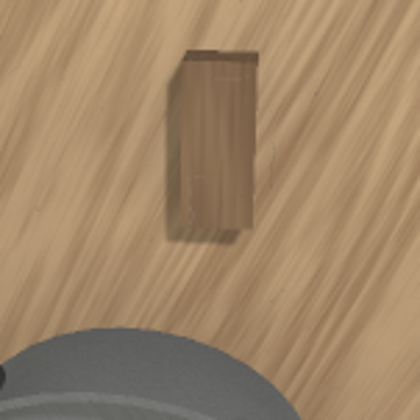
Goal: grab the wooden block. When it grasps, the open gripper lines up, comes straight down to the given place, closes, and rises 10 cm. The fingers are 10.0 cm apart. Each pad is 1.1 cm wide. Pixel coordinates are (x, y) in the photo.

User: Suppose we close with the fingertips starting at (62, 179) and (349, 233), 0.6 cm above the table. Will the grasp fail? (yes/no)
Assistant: no
